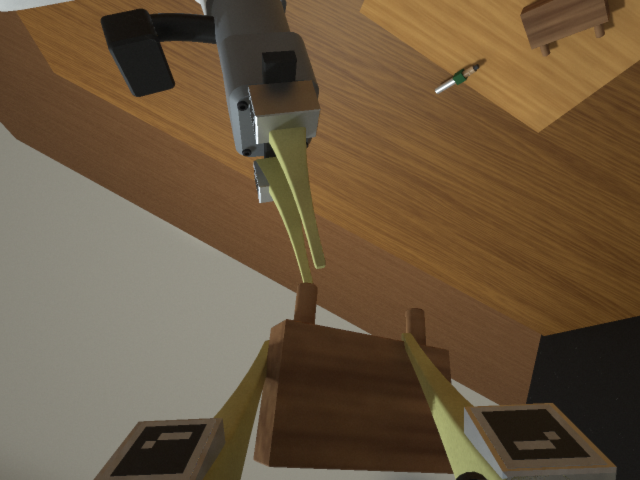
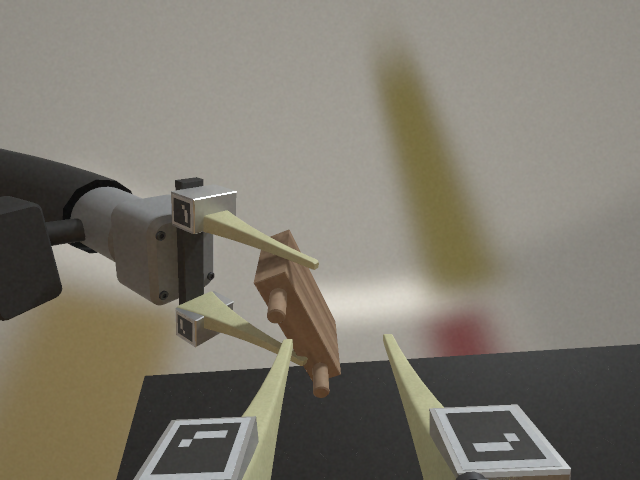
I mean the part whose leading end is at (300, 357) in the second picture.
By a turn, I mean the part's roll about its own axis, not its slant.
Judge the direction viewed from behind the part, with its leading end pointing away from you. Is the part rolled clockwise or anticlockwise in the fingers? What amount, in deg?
Clockwise, 29°

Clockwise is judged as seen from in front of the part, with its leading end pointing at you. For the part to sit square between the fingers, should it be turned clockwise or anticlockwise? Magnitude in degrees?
Clockwise, 29°

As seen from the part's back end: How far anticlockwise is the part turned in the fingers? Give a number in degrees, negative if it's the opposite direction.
-29

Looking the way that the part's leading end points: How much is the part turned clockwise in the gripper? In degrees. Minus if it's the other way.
29
